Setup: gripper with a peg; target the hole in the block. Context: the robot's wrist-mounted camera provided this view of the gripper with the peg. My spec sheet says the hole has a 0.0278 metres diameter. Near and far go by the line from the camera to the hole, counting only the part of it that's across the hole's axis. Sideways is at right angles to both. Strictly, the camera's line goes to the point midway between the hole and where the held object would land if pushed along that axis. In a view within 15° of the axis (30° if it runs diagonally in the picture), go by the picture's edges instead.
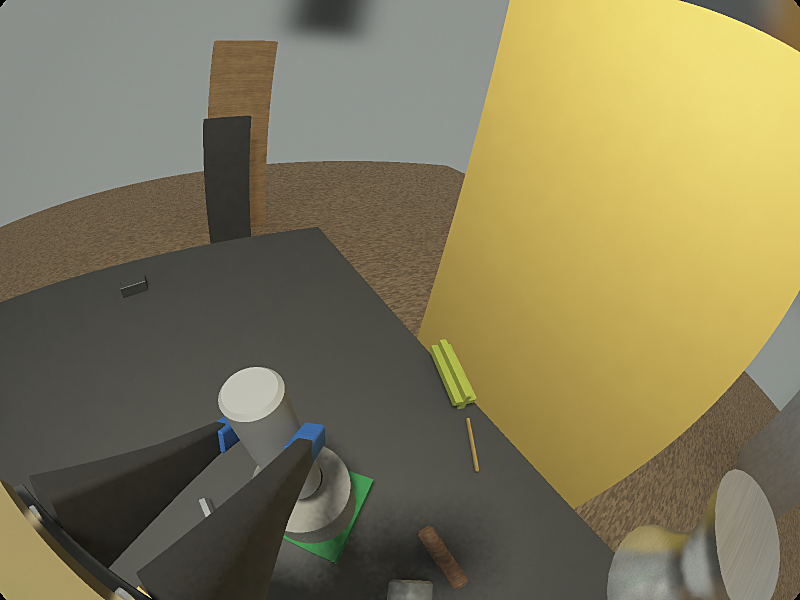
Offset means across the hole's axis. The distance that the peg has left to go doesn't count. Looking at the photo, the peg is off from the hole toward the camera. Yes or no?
Yes
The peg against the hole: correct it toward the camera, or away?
away
